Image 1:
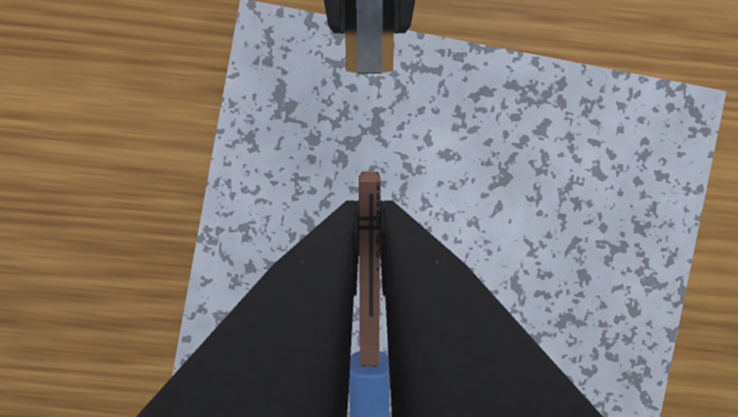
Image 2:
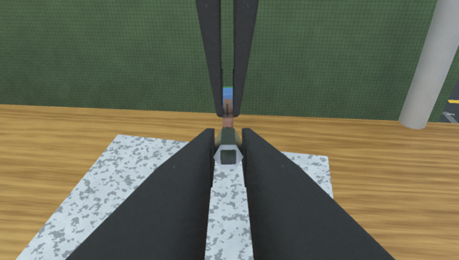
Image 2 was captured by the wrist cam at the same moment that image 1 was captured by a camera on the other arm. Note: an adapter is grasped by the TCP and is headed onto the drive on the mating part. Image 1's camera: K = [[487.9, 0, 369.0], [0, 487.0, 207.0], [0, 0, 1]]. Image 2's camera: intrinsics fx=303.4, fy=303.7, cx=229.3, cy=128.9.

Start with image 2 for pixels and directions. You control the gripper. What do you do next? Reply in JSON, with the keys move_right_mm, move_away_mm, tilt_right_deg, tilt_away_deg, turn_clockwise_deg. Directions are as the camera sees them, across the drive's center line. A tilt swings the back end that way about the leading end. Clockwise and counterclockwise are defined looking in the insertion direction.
{"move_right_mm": 0.0, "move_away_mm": 0.0, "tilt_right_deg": 0, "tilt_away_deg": 0, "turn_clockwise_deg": 0}

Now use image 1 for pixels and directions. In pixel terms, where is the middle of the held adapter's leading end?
(369, 71)

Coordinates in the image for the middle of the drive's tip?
(369, 173)

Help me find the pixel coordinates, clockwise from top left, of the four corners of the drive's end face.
(360, 171), (378, 171), (378, 176), (360, 176)

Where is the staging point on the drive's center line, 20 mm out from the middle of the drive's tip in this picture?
(369, 103)

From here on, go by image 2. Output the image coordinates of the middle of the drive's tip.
(228, 124)

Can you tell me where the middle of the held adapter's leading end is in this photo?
(228, 138)

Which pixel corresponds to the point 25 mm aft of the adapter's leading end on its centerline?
(228, 156)

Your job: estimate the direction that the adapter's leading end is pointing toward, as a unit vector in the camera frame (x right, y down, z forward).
[-0.01, -0.28, 0.96]

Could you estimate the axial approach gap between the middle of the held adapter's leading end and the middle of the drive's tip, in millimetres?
28.4 mm

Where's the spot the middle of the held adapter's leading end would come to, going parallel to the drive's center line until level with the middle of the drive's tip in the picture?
(228, 124)

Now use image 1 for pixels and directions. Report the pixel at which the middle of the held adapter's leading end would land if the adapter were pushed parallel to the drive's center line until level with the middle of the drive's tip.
(369, 173)

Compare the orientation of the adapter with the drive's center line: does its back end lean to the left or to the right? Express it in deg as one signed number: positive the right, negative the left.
0
